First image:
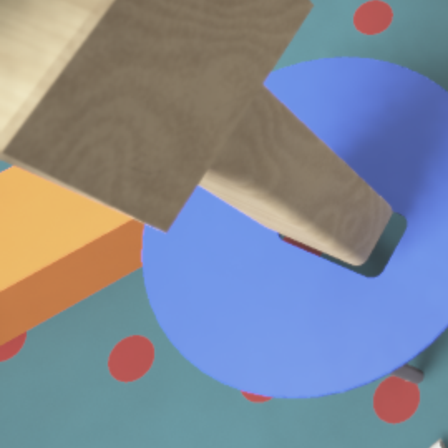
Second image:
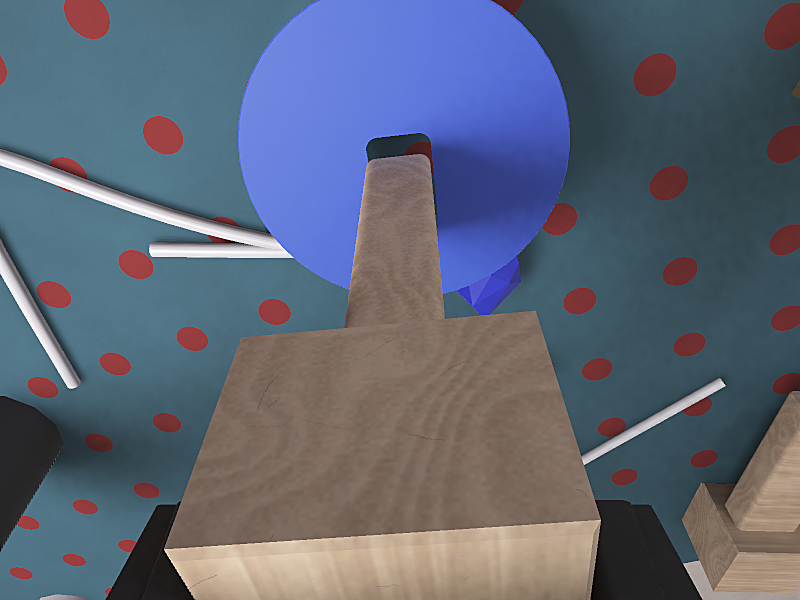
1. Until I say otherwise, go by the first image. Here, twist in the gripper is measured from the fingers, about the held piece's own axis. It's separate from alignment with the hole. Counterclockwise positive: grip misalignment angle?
+7°
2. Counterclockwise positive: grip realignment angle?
-7°
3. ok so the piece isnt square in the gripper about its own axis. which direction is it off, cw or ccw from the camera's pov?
ccw
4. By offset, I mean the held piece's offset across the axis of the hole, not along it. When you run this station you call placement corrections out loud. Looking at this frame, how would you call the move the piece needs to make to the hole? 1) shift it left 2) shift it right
1
